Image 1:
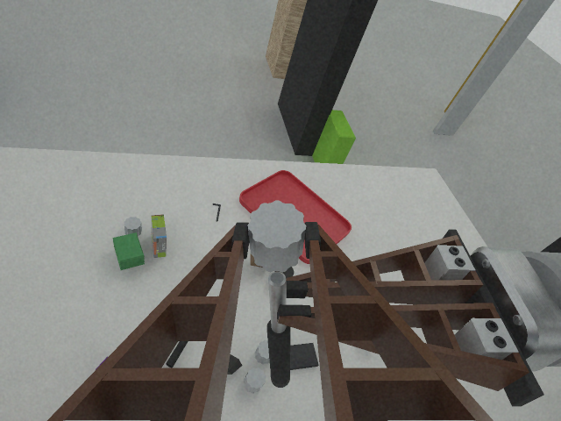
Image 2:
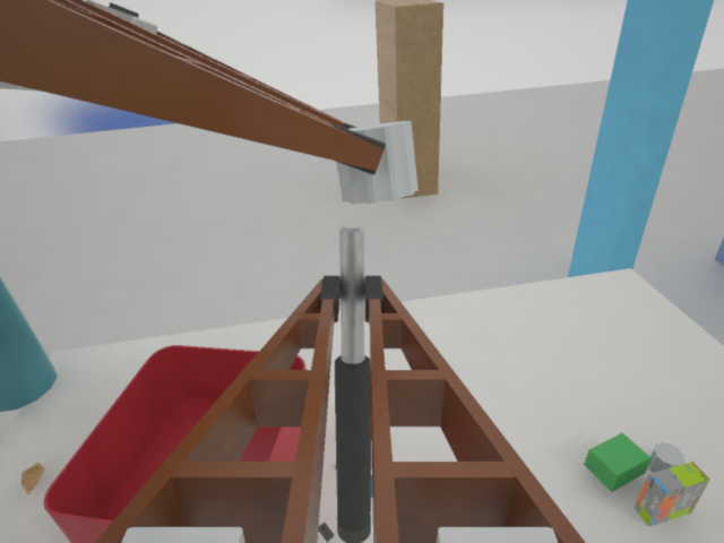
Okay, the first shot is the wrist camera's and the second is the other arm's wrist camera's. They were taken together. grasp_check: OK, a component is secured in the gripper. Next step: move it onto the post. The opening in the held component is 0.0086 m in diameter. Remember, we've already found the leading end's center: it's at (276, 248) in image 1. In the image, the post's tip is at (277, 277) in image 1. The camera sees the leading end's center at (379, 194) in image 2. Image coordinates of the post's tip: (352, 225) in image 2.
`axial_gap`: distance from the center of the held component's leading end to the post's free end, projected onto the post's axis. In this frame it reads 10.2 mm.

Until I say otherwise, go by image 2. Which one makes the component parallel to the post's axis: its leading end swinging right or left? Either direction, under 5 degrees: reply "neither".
Left

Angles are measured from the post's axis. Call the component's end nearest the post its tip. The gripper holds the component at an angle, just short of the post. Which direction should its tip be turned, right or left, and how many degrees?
Left, 8 degrees

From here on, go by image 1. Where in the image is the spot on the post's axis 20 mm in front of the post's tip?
(276, 251)

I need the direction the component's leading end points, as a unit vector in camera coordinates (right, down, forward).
[-0.02, 0.59, 0.81]

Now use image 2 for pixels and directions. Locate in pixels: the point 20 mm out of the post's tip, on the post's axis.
(351, 163)

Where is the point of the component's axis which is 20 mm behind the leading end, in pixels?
(371, 129)

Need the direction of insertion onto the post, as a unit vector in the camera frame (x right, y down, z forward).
[0.00, 0.95, 0.31]

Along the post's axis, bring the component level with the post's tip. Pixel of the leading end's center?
(379, 226)

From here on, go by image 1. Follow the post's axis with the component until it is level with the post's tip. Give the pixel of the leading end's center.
(276, 262)
